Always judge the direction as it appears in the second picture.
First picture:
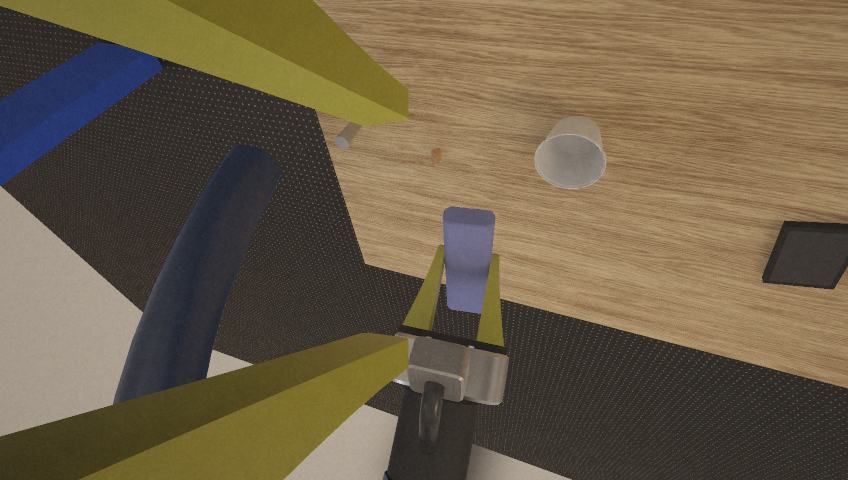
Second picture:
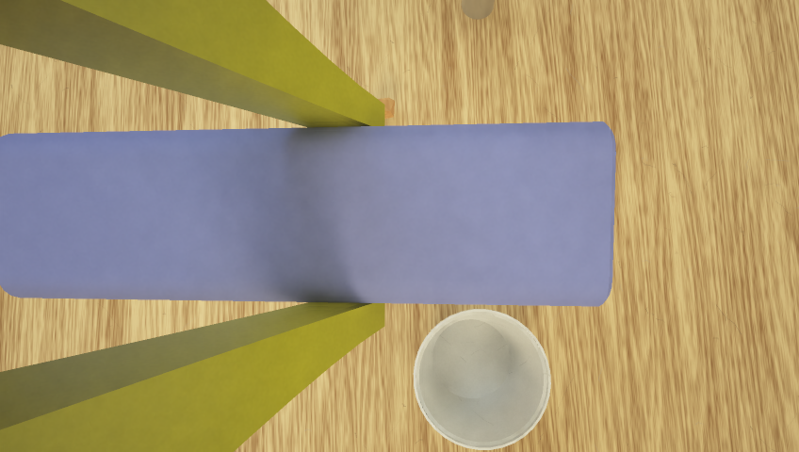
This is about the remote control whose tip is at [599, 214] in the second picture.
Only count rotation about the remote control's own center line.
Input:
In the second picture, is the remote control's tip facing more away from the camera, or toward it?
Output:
Away
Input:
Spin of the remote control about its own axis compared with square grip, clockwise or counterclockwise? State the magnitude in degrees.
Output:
Clockwise, 4 deg
